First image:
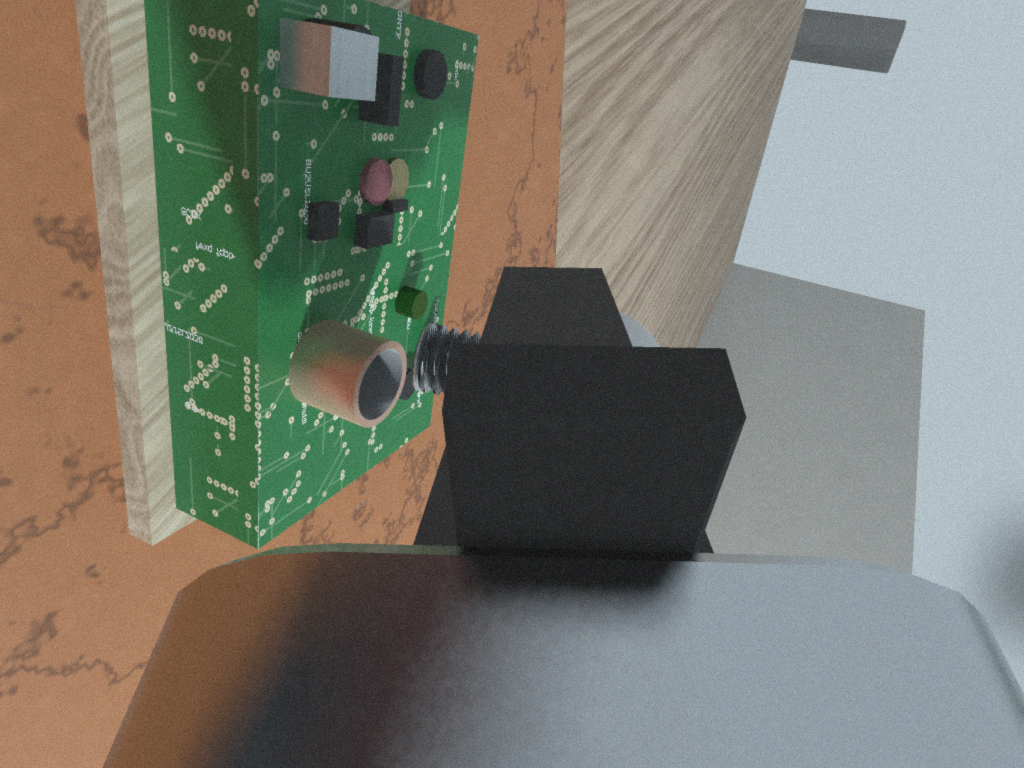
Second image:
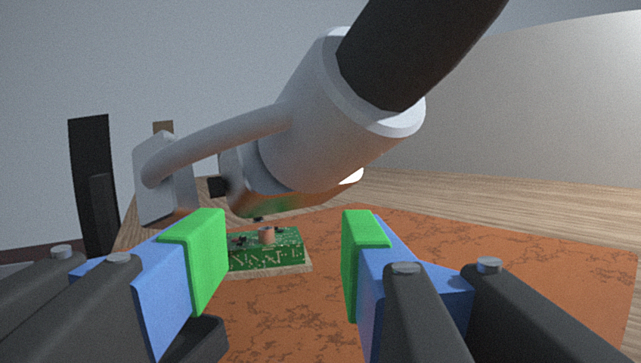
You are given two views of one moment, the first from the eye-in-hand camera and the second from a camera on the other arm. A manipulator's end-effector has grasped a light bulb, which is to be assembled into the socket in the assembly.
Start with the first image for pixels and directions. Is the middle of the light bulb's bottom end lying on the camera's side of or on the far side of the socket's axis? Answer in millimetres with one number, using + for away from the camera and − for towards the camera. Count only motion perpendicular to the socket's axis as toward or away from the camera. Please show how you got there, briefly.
The first image: leading end at (421, 356), socket at (381, 384)
The second image: leading end at (258, 222), socket at (265, 228)
Let g be the gap along the axis, d the offset away from the first image's camera, and s the offset downward in the first image
s ≈ -6.7 mm
In the first image it looks 4.6 mm out along the axis: 0.87 g + 0.49 d + 0.02 s = 4.6
In the second image it looks -5.6 mm across the axis (right is positive): 0.49 d + 0.87 s = -5.6
Solving: g = 5.2 mm, d = 0.5 mm
Answer: 0.5

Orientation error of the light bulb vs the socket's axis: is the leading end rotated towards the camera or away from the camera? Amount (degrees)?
13° towards

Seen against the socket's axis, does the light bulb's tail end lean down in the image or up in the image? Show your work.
Leading end at (421, 356)
10 mm back along its center line: (480, 367)
If it were straight, that would be at (474, 374)
The difference has a component of 8.6 px up in the image
At about 6.08 px/mm, that's 8.6 / 6.08 = 1.4 mm
Its tail end leans asin(1.4 / 10) = 8° that way, so its leading end points down in the image
Answer: up
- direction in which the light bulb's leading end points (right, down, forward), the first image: [-0.98, -0.20, 0.09]
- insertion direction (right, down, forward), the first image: [-0.90, -0.31, 0.32]
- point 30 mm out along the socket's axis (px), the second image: (261, 195)
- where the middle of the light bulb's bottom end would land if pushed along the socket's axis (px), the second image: (259, 227)
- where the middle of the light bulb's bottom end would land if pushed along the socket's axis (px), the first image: (396, 347)

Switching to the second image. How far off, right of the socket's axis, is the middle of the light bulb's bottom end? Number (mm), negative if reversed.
-5.5
